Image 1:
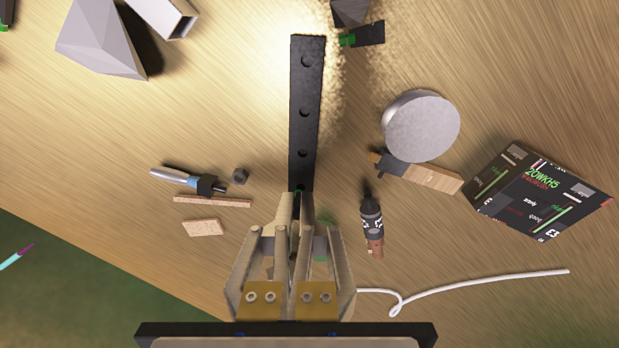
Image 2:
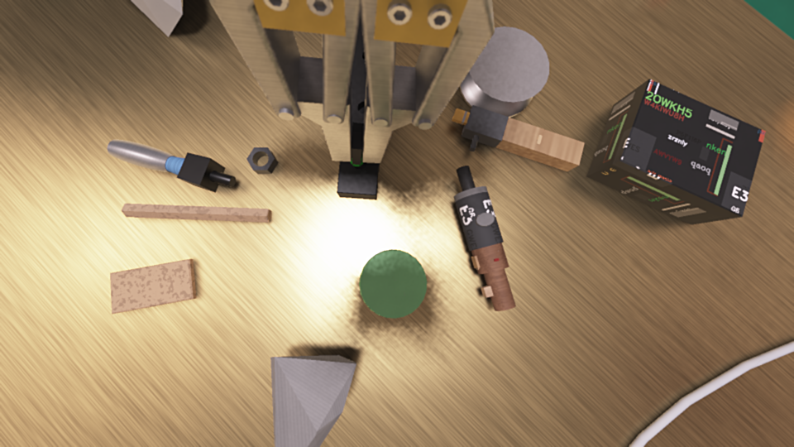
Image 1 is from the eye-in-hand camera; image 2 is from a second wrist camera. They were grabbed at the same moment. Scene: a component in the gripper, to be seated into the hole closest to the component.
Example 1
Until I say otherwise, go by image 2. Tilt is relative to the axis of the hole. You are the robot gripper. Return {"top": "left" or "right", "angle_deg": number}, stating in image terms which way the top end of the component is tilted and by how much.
{"top": "right", "angle_deg": 6}
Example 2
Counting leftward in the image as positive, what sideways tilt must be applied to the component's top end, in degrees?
6°
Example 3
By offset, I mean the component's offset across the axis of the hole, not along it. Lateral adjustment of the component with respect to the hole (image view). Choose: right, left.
Right
